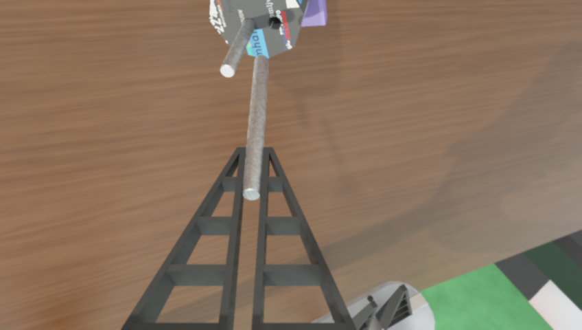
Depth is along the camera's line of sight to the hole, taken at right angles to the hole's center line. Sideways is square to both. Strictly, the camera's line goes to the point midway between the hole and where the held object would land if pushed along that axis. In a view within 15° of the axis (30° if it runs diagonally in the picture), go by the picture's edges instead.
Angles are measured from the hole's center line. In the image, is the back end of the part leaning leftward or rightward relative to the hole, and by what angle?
Rightward, 10°
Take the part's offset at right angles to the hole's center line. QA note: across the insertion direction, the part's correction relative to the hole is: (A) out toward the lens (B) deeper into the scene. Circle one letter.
A
